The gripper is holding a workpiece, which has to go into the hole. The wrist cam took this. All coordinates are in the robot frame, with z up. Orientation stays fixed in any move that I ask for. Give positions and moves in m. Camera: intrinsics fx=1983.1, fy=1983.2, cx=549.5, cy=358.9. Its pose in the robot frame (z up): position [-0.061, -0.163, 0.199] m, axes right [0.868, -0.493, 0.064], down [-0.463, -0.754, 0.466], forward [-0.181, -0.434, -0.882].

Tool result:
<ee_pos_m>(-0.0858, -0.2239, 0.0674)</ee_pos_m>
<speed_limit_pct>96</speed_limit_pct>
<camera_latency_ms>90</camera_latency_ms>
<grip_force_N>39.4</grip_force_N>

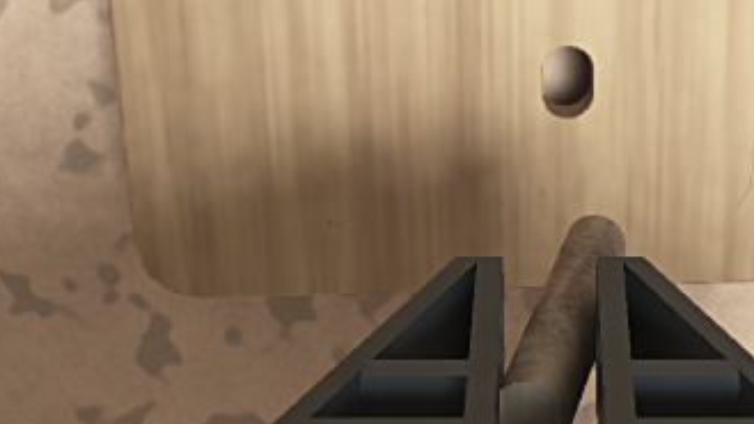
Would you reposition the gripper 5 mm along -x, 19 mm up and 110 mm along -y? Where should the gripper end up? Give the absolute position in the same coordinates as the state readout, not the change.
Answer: (-0.0908, -0.3339, 0.0864)
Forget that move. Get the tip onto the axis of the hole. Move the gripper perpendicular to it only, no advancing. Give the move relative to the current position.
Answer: (0.0005, -0.0009, 0.0000)
